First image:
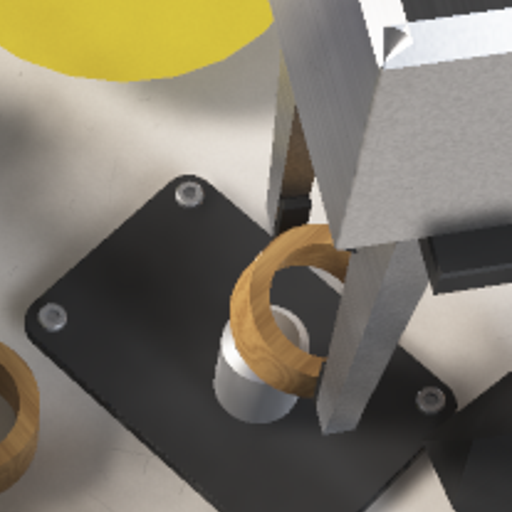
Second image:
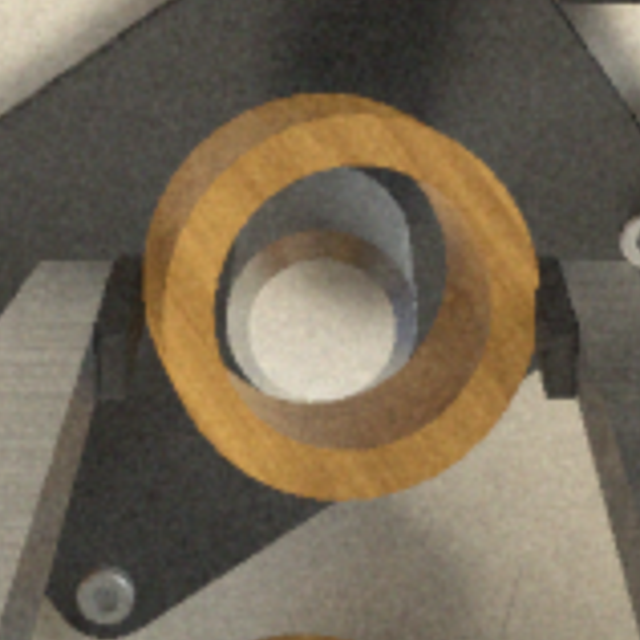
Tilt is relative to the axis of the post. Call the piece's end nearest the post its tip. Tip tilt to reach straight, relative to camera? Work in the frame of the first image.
7.4° toward the camera.
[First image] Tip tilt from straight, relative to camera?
7.4° away from the camera.
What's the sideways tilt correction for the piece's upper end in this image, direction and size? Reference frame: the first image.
Left, 12.5°
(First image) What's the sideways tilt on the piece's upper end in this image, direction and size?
Right, 12.5°
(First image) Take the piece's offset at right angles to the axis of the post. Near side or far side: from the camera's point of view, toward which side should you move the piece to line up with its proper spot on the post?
Near side
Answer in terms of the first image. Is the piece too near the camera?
No
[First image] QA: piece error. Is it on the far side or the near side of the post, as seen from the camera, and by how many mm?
Far side, 3 mm
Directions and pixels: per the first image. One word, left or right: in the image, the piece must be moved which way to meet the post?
left
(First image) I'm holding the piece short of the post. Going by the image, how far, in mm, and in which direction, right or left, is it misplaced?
6 mm, right
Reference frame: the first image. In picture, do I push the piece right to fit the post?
No
